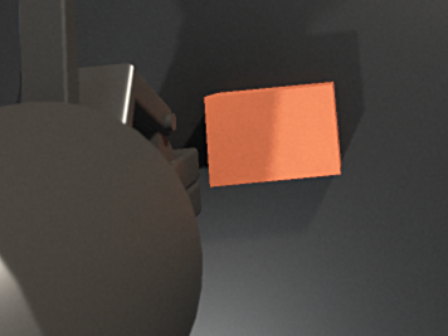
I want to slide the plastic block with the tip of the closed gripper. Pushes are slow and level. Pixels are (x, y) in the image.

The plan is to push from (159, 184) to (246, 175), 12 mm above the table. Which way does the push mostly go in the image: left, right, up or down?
right

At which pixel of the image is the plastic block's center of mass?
(275, 131)

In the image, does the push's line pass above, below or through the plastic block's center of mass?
Below it

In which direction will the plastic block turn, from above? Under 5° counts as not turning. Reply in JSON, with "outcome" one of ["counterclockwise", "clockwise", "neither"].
{"outcome": "counterclockwise"}
